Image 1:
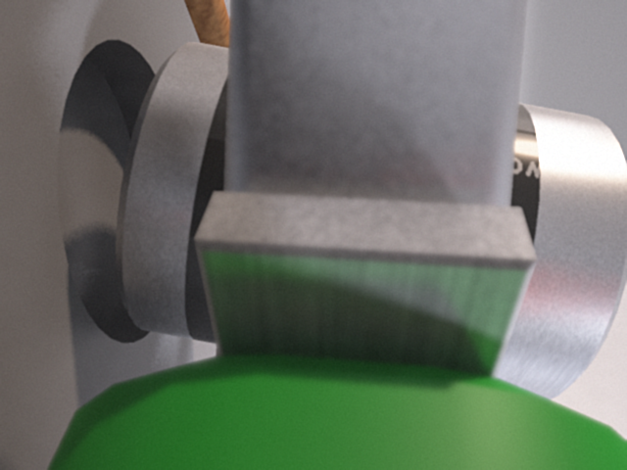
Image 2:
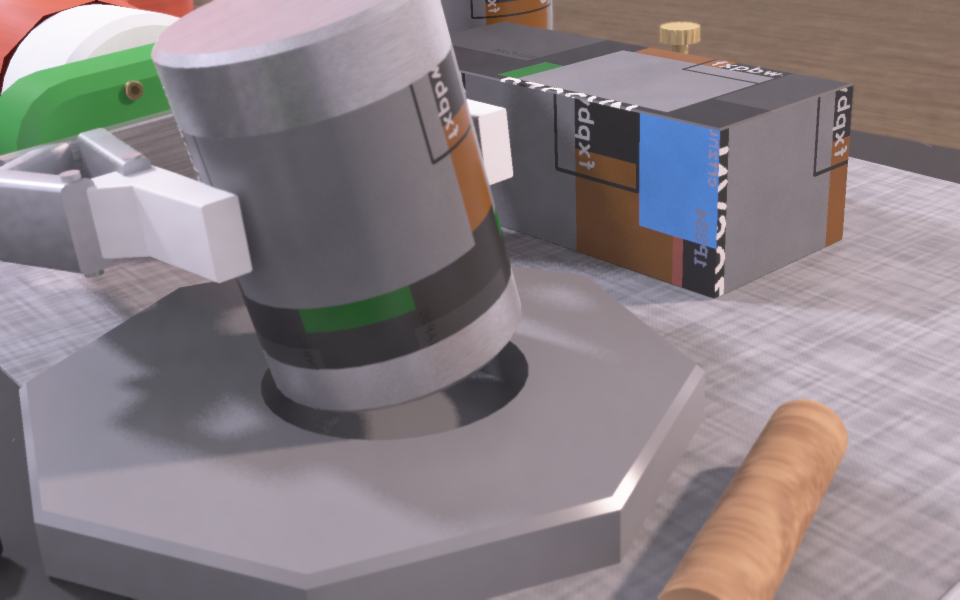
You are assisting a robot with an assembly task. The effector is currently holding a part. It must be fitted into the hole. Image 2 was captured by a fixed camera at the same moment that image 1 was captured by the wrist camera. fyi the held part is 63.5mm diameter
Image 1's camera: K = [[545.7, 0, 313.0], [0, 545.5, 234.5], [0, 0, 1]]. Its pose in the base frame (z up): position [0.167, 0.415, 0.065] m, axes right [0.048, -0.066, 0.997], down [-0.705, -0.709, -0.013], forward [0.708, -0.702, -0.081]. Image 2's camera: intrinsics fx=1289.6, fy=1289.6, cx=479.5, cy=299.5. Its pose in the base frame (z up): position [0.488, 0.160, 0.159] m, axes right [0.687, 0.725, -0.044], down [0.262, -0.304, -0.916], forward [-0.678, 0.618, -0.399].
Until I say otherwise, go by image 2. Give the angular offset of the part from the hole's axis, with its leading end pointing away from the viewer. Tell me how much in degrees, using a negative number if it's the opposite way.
3
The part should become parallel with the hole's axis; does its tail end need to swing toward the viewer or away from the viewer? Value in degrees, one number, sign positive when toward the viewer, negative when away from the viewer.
-3
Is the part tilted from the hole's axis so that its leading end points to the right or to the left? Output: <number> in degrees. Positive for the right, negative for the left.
12
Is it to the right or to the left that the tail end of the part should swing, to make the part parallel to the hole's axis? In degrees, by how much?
right, 12°
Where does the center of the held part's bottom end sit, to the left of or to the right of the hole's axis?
right
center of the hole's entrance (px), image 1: [137, 194]
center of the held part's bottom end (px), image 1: [169, 187]
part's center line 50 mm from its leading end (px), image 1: [388, 228]
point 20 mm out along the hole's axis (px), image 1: [223, 192]
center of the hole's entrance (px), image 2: [395, 373]
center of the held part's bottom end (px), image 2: [398, 342]
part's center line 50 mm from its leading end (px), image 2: [339, 159]
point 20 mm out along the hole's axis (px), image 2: [389, 299]
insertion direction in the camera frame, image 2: [0.04, 0.92, 0.40]
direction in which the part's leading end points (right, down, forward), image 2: [0.24, 0.86, 0.46]
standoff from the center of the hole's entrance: 7.9 mm
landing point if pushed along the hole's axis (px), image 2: [400, 371]
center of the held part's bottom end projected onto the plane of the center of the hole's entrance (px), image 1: [135, 188]
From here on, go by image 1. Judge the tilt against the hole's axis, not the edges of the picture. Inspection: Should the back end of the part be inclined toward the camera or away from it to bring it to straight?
The back end should be inclined 4° toward the camera.
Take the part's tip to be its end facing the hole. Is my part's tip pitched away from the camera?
No.
